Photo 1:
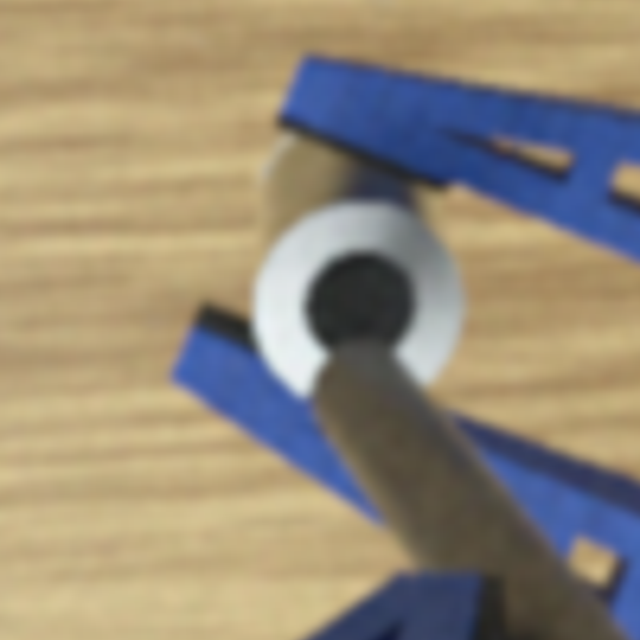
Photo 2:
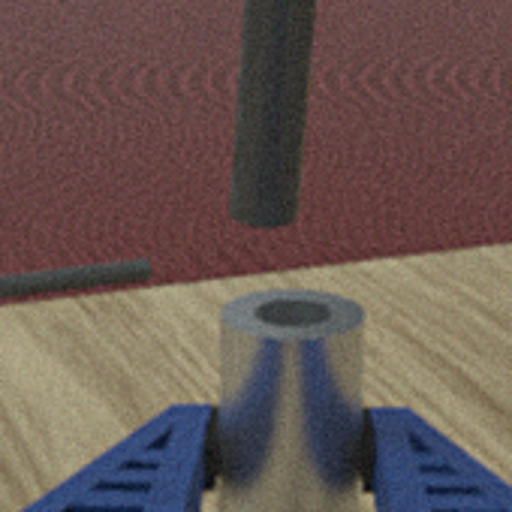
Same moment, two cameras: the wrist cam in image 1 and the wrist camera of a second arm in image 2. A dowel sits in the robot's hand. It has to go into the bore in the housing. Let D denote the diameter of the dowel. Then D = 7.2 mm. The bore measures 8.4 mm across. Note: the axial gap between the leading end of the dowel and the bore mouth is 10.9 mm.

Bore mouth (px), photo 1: (359, 306)
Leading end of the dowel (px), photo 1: (360, 391)
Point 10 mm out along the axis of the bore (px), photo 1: (363, 339)
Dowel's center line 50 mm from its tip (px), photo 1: (525, 615)
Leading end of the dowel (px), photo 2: (263, 213)
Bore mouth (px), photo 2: (293, 312)
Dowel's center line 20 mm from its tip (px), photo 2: (278, 28)
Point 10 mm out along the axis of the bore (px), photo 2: (295, 219)
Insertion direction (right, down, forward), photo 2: [-0.03, 0.99, 0.12]
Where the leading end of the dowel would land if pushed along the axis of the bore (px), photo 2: (261, 315)
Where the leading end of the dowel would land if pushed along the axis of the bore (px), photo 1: (356, 353)

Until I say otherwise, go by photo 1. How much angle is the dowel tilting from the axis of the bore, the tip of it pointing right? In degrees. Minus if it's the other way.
-9

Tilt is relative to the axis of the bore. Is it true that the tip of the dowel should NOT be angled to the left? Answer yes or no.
yes

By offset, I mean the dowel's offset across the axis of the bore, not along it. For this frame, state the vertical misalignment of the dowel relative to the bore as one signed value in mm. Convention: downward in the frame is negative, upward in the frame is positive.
-3 mm

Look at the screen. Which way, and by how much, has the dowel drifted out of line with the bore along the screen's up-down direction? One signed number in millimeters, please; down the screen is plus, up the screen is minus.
+3 mm
